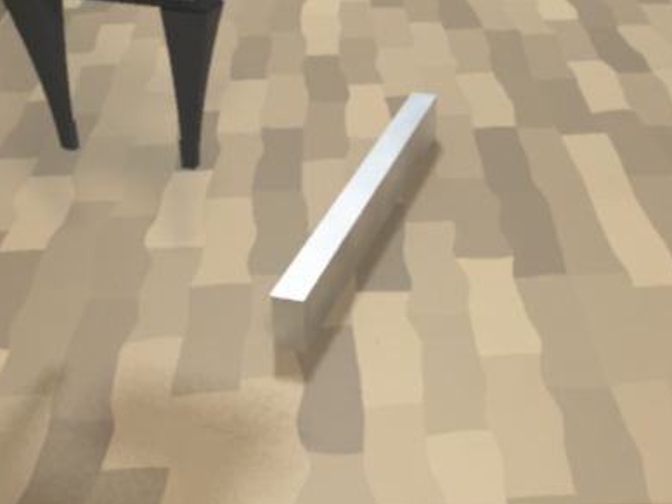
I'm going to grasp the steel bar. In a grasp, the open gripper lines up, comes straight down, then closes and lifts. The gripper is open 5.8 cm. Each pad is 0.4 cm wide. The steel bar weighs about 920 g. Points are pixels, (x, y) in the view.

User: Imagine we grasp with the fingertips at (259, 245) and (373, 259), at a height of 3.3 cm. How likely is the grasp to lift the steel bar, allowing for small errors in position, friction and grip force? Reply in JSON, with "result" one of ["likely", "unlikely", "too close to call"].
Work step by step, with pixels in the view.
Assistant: Way in: clear.
Between the pads: nothing. They close 0.3 cm short of it.
Answer: {"result": "unlikely"}
